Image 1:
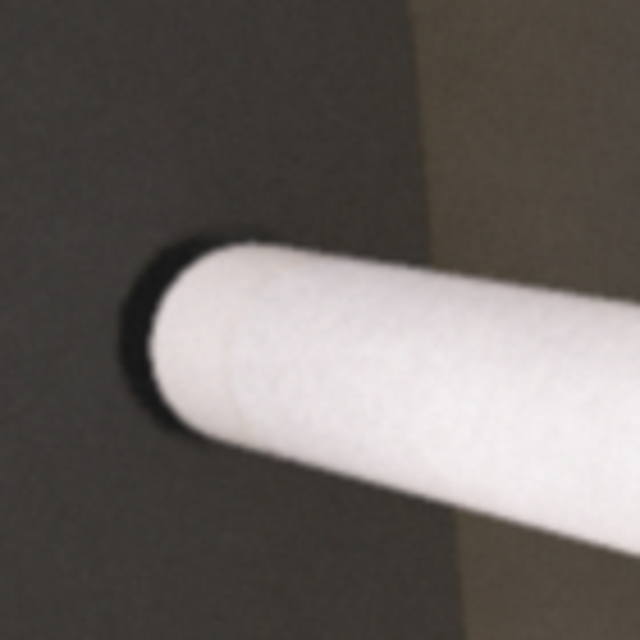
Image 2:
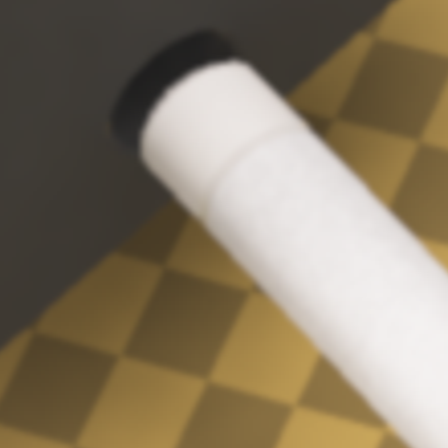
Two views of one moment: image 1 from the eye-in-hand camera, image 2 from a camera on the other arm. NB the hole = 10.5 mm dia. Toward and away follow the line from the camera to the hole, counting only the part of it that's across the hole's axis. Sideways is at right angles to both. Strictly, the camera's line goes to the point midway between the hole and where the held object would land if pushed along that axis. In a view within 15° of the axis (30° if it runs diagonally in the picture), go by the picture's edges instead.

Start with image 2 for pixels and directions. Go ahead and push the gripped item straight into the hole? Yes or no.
Yes. It's lined up and straight, so guide it straight in.
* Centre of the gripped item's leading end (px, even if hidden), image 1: (244, 342)
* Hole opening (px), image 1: (231, 338)
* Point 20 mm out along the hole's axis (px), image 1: (428, 373)
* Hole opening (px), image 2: (176, 93)
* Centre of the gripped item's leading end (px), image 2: (191, 108)
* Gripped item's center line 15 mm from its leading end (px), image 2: (317, 240)
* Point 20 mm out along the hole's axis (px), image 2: (347, 262)
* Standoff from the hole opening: 2.0 mm
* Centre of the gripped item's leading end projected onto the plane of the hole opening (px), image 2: (174, 91)
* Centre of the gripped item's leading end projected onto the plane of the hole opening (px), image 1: (226, 338)
